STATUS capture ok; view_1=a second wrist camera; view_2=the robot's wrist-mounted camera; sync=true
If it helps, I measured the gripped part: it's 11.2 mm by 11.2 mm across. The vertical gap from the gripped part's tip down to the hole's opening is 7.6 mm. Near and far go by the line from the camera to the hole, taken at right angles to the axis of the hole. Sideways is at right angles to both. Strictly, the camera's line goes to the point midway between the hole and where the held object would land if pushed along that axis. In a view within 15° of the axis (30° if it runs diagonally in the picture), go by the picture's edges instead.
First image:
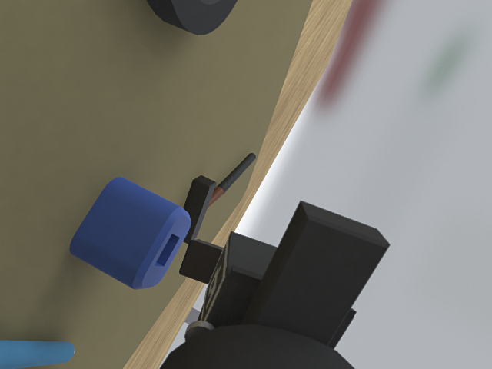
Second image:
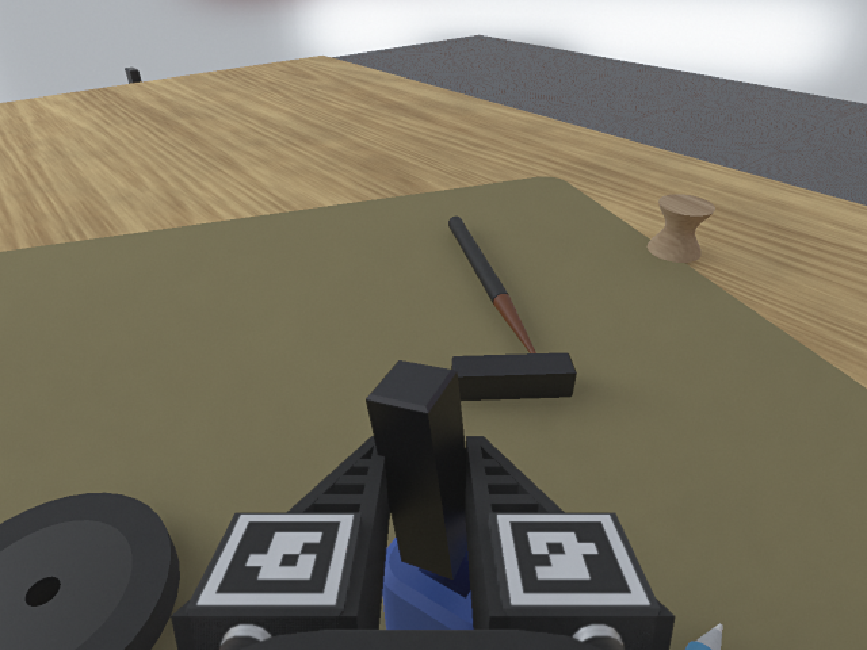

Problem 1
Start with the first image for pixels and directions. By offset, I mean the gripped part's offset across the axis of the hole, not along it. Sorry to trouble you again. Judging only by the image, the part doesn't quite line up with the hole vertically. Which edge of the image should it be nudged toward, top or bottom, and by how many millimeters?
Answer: Bottom, 1.8 mm

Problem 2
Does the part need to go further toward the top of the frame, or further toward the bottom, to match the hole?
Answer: Further toward the bottom

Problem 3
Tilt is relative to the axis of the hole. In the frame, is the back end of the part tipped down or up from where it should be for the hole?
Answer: up

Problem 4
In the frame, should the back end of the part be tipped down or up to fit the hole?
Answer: down

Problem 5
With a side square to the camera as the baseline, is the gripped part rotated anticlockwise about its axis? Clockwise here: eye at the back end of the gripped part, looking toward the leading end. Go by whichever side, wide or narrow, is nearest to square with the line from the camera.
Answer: yes

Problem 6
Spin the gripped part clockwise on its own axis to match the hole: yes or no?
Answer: yes

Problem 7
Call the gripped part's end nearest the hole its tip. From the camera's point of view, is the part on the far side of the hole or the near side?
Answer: The near side

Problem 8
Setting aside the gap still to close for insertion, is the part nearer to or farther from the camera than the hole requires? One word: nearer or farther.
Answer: nearer

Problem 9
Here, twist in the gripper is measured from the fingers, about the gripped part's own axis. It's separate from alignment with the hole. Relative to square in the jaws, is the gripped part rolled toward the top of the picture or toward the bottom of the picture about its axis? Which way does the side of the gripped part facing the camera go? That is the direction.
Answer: up

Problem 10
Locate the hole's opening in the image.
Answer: (167, 250)

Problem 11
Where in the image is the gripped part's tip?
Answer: (188, 255)

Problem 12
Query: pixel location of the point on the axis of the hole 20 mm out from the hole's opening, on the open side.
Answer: (219, 278)

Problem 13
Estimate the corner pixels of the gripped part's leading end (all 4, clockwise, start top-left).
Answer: (189, 240), (196, 240), (186, 268), (178, 271)

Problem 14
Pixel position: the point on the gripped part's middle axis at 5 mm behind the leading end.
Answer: (202, 260)

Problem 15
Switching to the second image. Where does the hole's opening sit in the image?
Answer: (455, 562)

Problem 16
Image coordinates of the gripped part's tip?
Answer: (439, 549)

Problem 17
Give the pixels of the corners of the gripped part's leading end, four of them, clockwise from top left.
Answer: (427, 523), (471, 537), (451, 578), (406, 561)

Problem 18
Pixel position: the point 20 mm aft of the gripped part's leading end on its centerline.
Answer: (427, 478)

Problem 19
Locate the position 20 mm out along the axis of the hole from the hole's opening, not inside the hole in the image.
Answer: (457, 502)

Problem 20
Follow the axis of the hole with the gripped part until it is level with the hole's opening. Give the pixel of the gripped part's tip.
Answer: (438, 570)

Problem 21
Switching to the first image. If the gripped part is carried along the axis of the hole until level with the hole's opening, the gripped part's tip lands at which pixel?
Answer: (168, 244)

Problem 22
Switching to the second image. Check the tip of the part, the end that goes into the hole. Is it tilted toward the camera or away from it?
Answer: Toward the camera

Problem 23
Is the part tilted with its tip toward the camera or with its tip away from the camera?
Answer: It's tilted 4° with its tip toward the camera.

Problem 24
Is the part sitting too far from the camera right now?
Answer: No
